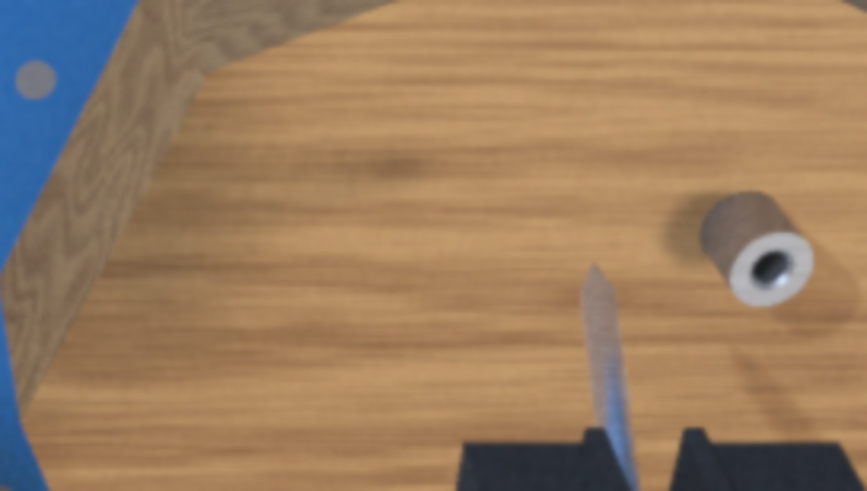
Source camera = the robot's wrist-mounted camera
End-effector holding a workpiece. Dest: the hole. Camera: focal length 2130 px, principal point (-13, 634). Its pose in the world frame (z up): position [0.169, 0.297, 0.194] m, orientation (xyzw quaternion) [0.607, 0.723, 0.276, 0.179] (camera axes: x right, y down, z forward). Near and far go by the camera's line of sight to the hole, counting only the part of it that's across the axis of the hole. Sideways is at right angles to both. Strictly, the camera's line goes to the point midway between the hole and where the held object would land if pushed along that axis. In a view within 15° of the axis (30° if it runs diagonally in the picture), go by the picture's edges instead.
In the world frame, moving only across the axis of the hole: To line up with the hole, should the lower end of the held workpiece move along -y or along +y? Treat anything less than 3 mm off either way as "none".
+y
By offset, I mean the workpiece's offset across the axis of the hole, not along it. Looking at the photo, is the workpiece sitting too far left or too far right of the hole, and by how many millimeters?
Too far left, 11 mm
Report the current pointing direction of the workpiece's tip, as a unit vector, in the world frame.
[-0.15, 0.18, -0.97]
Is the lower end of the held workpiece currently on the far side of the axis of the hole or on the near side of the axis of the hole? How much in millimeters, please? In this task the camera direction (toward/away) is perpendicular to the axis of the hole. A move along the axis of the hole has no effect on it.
near side, 18 mm
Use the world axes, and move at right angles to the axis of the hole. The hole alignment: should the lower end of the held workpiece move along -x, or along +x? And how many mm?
+x, 3 mm
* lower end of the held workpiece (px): (593, 264)
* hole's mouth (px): (771, 269)
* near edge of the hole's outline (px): (764, 257)
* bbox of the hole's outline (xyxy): [754, 253, 789, 285]
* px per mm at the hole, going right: 12.4
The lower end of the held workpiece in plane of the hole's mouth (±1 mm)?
no
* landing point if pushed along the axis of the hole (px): (557, 206)
